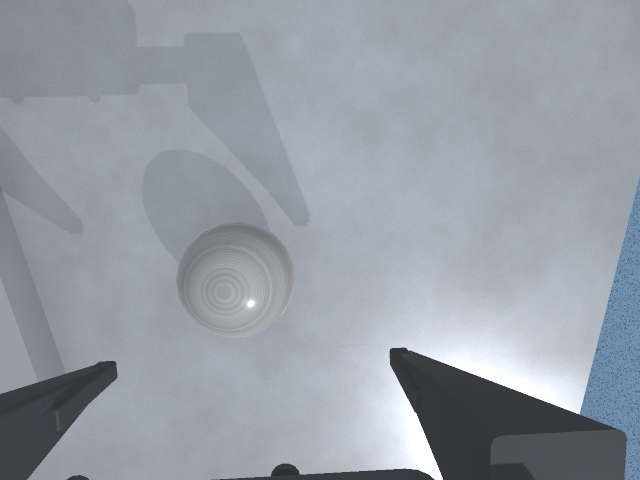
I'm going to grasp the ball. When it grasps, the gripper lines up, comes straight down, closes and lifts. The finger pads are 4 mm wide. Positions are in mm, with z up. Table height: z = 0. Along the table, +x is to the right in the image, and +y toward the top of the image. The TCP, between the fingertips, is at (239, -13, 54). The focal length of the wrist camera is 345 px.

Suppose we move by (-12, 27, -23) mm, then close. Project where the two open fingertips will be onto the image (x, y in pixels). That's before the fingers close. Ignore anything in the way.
(115, 285) and (352, 276)

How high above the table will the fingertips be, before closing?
31 mm

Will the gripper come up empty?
No

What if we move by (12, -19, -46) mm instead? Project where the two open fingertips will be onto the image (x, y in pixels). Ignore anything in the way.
(192, 362) and (391, 353)

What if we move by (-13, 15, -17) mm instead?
(105, 317) and (350, 307)

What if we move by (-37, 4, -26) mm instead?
(64, 335) and (296, 325)

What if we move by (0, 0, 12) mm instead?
(98, 385) and (397, 371)

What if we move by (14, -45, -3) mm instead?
(163, 470) and (418, 455)
